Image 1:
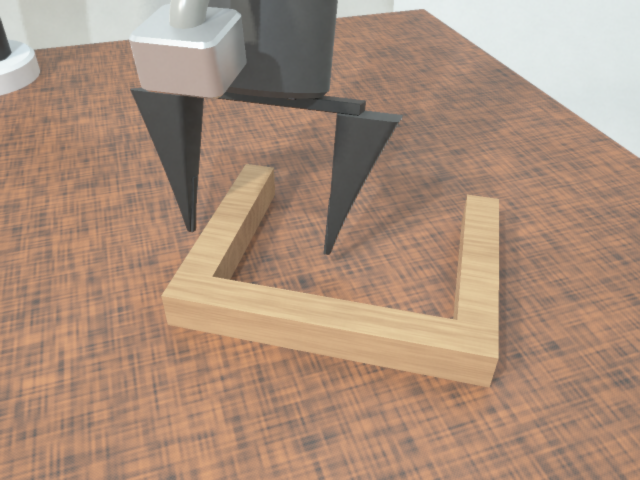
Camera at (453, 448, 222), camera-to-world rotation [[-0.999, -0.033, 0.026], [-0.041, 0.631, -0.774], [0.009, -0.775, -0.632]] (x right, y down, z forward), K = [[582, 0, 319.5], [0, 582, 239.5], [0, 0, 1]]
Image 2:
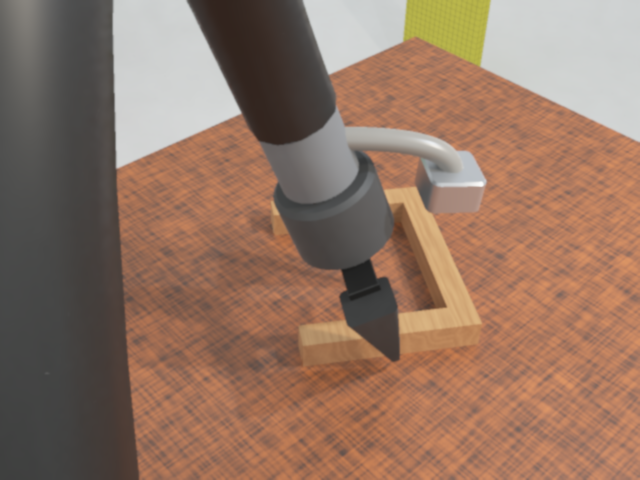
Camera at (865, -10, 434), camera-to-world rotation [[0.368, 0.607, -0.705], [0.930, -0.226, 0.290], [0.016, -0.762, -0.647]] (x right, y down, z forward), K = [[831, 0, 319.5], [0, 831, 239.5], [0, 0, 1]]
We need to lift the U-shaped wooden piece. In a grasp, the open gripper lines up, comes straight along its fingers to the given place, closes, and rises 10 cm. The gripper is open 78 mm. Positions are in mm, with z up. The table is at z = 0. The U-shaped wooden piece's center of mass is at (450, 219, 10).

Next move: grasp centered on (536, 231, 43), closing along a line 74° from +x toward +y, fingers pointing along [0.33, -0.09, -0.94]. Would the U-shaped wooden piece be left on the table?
Yes.
